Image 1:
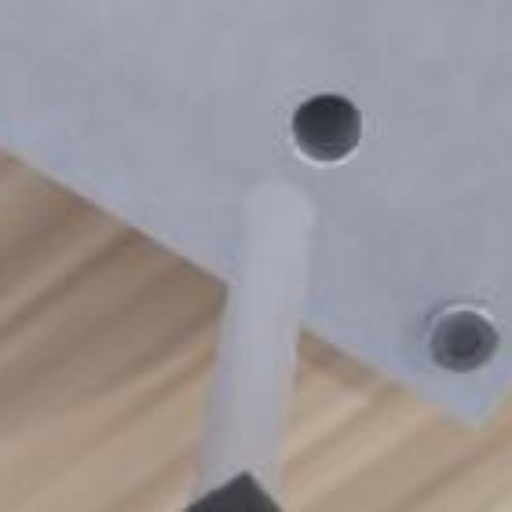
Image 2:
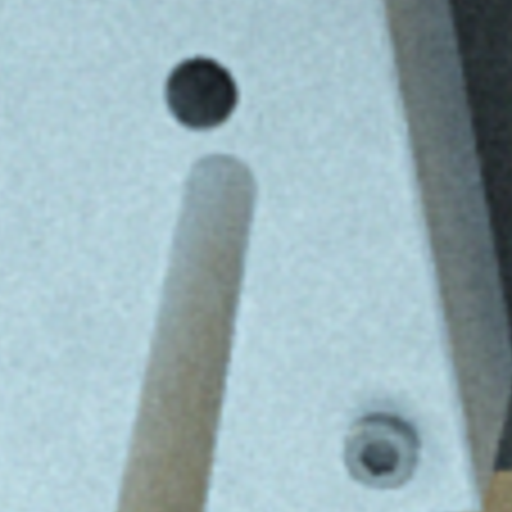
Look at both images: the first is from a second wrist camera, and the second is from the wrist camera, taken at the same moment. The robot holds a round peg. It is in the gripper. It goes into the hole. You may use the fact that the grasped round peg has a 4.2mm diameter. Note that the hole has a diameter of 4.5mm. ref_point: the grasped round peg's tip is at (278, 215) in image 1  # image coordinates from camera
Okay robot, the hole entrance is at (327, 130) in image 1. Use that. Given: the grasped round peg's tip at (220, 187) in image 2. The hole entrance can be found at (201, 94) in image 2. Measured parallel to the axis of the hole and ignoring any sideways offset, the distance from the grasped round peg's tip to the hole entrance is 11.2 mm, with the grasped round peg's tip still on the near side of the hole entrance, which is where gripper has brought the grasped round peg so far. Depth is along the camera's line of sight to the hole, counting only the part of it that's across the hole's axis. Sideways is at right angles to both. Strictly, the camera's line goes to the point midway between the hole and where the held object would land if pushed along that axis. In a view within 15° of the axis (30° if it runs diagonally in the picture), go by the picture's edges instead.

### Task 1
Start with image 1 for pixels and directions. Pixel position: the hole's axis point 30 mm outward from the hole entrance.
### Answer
(372, 350)
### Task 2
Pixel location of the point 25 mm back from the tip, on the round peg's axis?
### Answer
(246, 416)
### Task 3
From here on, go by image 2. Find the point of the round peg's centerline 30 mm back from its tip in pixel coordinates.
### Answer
(176, 425)
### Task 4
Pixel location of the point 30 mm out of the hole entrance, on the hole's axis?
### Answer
(99, 252)
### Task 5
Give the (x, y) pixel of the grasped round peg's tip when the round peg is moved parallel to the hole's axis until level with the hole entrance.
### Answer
(252, 132)
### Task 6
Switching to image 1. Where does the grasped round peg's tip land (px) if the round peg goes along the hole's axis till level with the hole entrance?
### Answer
(266, 140)
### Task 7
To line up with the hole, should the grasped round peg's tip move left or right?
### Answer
right
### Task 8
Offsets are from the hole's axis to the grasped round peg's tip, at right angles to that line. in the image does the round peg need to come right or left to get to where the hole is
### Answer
right
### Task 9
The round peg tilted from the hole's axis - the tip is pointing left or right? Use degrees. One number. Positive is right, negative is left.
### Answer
+8
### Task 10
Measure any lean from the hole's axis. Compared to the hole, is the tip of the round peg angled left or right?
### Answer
Right.
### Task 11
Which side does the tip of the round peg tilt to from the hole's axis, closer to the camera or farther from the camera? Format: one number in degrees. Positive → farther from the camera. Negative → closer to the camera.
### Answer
+1
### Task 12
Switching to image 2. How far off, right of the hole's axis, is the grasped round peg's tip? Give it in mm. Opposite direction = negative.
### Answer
+3.8
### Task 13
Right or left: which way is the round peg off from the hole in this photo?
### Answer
It's off to the right.
